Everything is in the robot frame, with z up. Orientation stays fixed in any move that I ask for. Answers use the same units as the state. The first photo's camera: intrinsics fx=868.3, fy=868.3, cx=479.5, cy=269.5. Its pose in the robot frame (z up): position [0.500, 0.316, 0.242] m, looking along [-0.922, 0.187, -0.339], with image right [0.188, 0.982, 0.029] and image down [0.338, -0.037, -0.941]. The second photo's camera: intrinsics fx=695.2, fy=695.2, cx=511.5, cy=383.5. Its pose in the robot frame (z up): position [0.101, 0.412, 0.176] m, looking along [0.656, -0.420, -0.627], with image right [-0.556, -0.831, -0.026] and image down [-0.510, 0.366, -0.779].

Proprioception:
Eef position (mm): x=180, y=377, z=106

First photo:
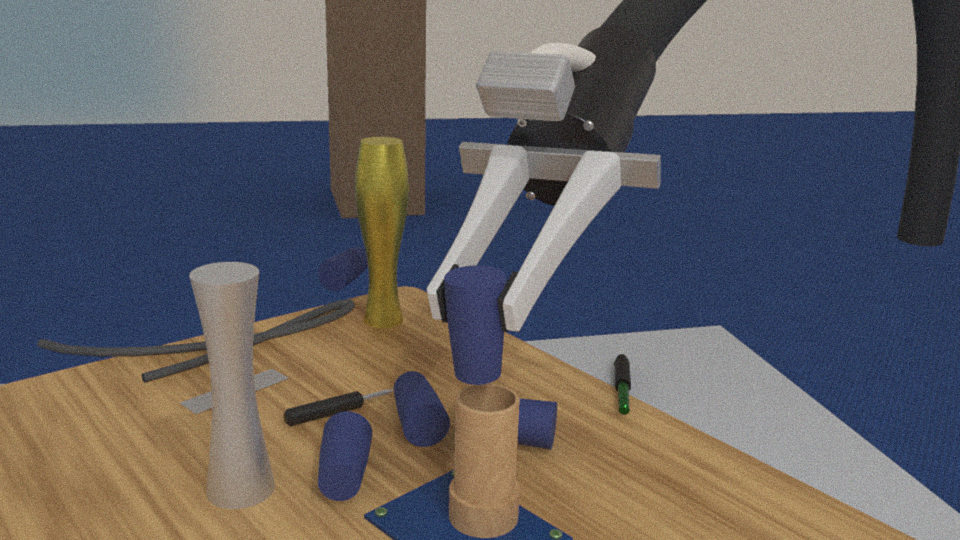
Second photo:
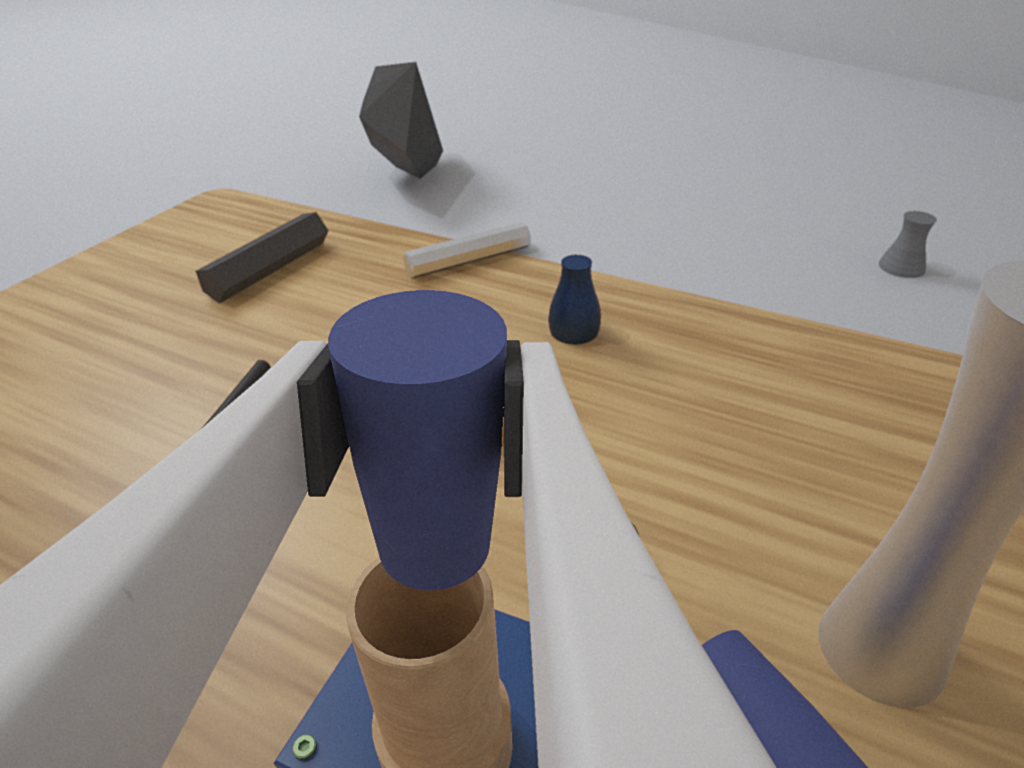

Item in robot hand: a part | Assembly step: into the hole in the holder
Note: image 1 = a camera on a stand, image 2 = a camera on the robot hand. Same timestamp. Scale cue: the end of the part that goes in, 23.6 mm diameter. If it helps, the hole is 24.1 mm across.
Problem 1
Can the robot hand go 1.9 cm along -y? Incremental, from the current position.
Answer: x=0, y=-19, z=0
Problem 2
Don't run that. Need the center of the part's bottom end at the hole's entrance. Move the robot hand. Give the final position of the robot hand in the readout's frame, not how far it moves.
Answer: x=180, y=382, z=94
